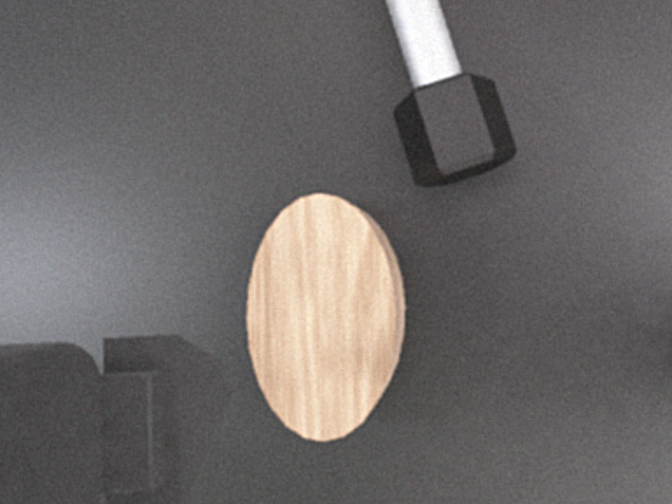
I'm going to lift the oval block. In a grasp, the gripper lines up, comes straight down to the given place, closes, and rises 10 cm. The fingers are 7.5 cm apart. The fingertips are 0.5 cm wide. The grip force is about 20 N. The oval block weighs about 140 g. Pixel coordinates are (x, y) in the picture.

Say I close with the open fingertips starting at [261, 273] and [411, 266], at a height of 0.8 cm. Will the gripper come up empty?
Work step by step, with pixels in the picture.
Way in: clear.
The fingers overlap it by 3.5 cm from their tips.
Width at the pads: 6.4 cm
Once gripped, the pads press on it about 5° from head-on.
Weight: about 140 g
Center of mass: [331, 312], 2.0 cm horizontally from the middle of where it's gripped
The pads can hold that.
Answer: No.
